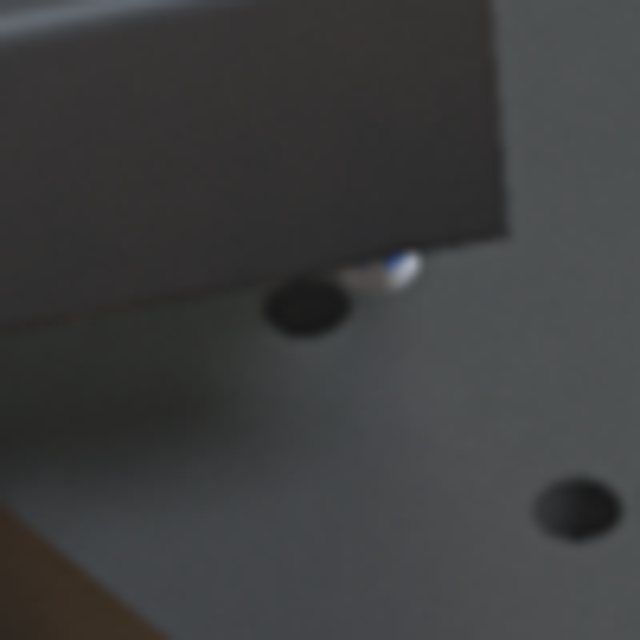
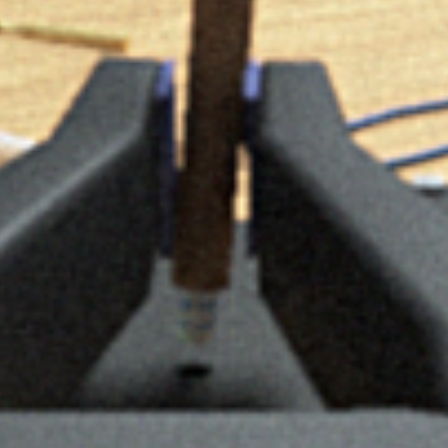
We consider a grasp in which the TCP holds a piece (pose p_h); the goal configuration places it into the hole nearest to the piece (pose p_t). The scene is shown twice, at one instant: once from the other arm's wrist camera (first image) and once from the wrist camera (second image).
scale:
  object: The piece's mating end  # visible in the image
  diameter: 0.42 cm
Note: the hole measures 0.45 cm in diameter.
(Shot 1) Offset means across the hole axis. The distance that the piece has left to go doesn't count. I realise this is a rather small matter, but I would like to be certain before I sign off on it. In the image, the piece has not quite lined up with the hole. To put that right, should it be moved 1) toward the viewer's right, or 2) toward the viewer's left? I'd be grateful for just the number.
2
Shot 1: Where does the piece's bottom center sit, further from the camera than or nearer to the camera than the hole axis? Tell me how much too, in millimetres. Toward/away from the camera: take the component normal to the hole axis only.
0.2 mm further
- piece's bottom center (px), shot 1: (374, 263)
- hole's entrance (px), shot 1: (306, 308)
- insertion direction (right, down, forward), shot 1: [0.03, 0.69, 0.72]
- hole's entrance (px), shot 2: (193, 371)
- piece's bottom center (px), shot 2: (195, 337)
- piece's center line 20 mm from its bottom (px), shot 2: (209, 176)
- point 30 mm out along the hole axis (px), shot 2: (188, 126)
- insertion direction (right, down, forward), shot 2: [-0.02, 0.94, 0.35]
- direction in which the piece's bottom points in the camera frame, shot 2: [-0.11, 0.95, 0.30]
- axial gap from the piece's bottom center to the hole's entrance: 2.7 mm
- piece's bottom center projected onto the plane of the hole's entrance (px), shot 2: (196, 358)
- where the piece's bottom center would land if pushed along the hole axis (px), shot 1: (375, 303)
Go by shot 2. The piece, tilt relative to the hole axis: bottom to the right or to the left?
left
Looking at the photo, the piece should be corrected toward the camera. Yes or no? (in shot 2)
Yes
